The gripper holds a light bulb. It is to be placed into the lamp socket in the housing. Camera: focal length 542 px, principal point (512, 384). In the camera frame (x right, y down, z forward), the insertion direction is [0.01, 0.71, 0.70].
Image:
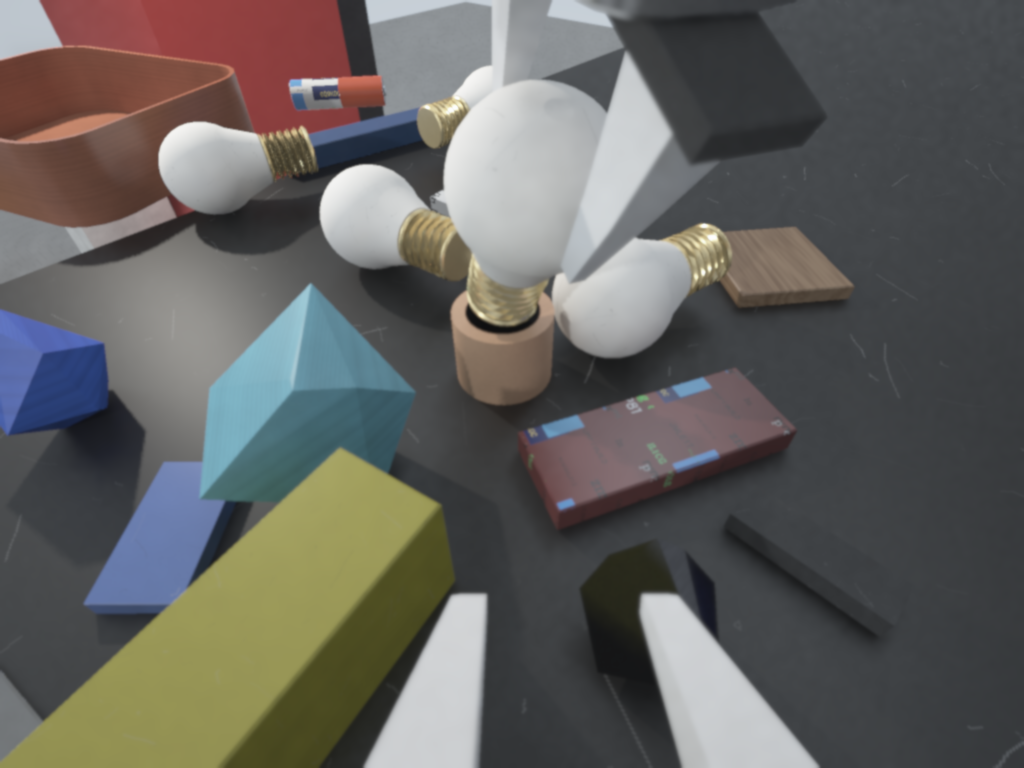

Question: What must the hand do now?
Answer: Swing the light bulb's rear end 10° left and 24° to the far side, pivoting on its bottom. Then push it straight in.
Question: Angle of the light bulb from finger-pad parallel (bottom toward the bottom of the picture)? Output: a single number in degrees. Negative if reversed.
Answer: 0
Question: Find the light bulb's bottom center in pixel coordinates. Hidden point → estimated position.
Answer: (502, 294)
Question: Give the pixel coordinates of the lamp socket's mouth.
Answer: (502, 310)
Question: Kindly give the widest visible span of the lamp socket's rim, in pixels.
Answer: 76
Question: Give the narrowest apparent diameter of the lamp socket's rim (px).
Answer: 46
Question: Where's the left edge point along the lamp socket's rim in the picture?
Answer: (464, 311)
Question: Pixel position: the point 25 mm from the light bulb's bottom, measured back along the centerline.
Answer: (514, 253)
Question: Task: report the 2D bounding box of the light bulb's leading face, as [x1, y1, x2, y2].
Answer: [468, 266, 534, 324]
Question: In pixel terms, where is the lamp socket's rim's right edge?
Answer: (540, 309)
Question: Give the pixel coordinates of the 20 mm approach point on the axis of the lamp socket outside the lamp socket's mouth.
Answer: (501, 262)
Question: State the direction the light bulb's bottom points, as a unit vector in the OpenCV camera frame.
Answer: [-0.17, 0.36, 0.92]
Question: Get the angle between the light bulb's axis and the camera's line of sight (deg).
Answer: 32
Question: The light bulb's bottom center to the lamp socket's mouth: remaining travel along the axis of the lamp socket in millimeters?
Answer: 6.8 mm
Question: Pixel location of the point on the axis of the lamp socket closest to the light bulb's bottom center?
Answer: (502, 294)
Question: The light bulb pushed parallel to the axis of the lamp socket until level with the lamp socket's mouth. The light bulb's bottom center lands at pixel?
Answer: (502, 310)
